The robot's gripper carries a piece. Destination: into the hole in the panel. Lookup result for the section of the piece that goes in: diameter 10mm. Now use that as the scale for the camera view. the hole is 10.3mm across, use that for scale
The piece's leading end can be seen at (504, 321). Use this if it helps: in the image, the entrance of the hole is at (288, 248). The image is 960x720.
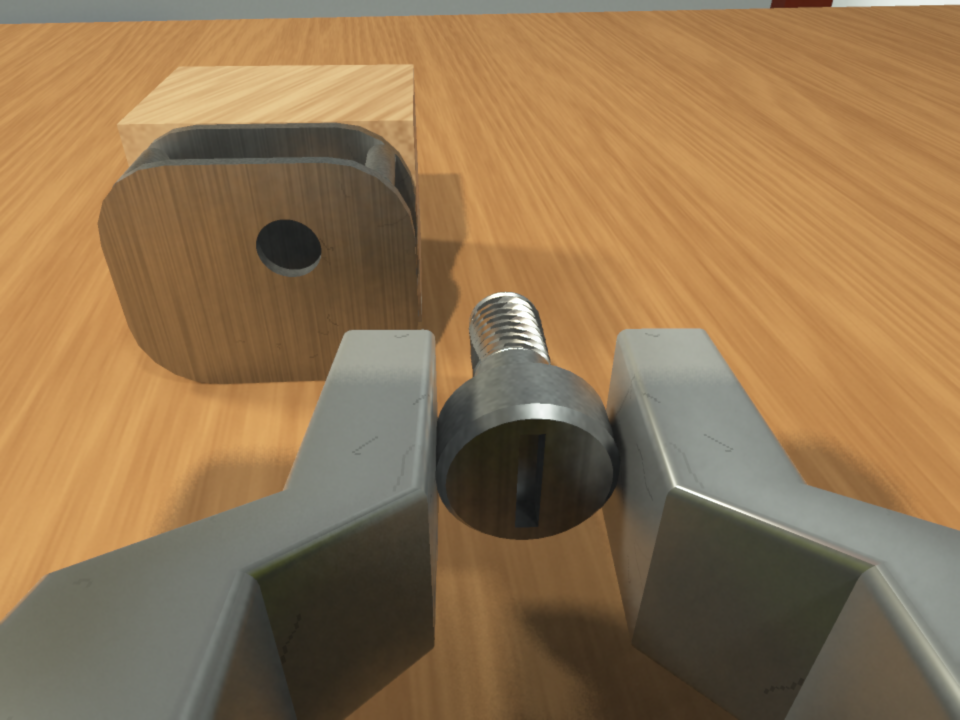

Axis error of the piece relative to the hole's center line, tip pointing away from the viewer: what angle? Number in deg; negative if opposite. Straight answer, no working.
+1
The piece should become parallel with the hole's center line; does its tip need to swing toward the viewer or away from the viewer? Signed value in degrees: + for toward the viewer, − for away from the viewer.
+1
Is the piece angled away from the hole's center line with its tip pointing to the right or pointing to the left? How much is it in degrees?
1° right
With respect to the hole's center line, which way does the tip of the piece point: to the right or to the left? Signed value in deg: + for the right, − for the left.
+1
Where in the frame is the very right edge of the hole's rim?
(321, 251)
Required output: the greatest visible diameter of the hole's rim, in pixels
67
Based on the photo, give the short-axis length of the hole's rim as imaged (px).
56
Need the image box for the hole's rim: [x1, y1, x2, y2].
[255, 219, 321, 276]
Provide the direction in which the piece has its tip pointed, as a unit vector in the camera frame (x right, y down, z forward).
[-0.05, -0.57, 0.82]
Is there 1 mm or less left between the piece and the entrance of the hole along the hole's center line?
No
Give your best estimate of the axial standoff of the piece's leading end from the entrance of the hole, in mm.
22
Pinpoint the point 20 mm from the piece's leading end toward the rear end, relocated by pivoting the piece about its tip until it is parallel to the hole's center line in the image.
(521, 416)
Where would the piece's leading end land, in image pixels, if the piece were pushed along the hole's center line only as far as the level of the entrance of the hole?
(490, 246)
